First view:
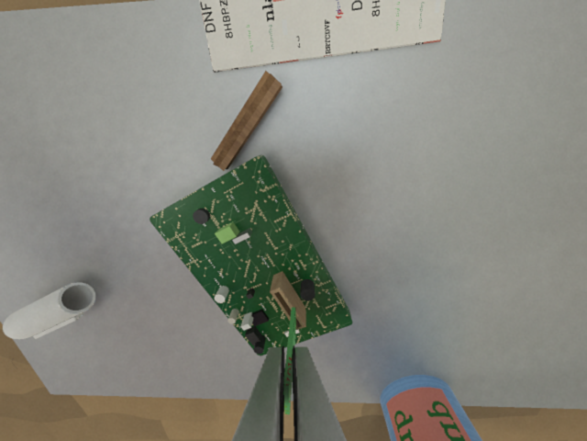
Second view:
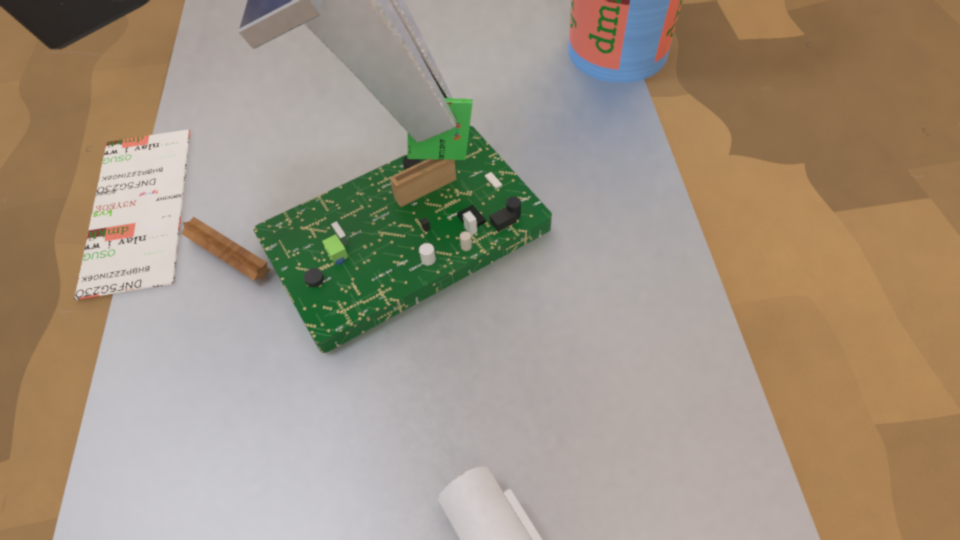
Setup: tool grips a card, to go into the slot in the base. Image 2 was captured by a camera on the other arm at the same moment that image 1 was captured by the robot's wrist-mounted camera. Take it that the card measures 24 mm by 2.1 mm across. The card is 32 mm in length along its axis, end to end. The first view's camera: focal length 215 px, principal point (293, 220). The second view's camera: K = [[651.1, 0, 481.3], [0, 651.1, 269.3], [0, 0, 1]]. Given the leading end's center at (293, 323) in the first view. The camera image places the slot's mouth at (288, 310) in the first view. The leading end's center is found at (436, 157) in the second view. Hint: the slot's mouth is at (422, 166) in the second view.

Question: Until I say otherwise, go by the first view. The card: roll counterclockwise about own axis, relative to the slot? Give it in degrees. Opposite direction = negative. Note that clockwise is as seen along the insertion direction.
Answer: -28.4
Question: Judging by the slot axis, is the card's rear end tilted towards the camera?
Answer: no
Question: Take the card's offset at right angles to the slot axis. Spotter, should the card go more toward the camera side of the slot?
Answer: Yes
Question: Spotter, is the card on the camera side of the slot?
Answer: No
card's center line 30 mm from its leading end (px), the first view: (287, 394)
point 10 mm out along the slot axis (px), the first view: (286, 326)
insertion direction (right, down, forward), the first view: [0.04, -0.36, 0.93]
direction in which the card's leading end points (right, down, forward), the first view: [0.08, -0.49, 0.87]
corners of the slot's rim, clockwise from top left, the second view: (394, 177), (445, 152), (448, 156), (397, 181)
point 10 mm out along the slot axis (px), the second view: (419, 149)
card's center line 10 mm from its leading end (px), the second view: (437, 140)
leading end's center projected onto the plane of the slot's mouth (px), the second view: (436, 160)
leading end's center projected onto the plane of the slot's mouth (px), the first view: (293, 320)
